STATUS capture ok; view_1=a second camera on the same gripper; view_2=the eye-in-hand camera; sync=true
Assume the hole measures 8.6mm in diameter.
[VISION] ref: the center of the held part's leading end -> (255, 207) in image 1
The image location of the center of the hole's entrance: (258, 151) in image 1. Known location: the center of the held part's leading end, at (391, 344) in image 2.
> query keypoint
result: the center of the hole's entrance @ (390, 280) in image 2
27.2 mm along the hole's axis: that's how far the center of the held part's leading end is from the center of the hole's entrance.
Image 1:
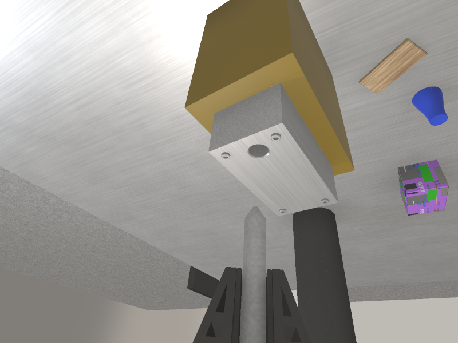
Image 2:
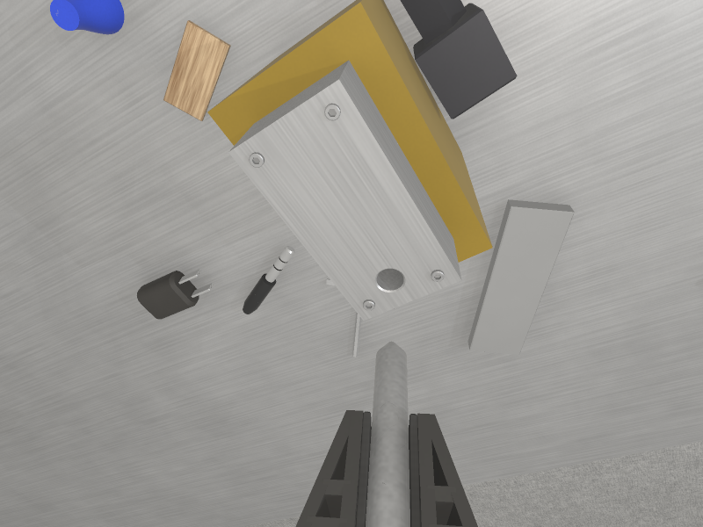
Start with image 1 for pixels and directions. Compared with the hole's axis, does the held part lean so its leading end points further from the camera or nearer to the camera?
Nearer
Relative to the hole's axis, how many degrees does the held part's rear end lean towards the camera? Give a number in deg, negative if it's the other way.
-3.2
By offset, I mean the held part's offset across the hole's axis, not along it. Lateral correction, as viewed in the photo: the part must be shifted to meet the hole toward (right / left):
Right
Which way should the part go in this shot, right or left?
It should go right.
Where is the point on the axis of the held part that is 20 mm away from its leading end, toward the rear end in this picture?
(254, 261)
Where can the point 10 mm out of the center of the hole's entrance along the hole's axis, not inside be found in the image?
(258, 170)
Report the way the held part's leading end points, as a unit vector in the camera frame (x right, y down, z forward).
[0.06, -0.83, 0.55]
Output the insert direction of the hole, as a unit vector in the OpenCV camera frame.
[0.06, -0.80, 0.60]
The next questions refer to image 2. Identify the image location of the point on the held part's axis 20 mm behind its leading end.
(390, 406)
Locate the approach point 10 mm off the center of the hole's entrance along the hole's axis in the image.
(389, 301)
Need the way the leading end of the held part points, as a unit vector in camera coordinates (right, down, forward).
[0.07, -0.51, 0.85]
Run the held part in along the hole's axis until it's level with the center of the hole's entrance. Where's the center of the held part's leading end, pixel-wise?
(392, 280)
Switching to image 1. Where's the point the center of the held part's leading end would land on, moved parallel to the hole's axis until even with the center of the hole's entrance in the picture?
(256, 151)
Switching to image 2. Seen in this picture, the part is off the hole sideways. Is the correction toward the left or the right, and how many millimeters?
Toward the left, 1 mm
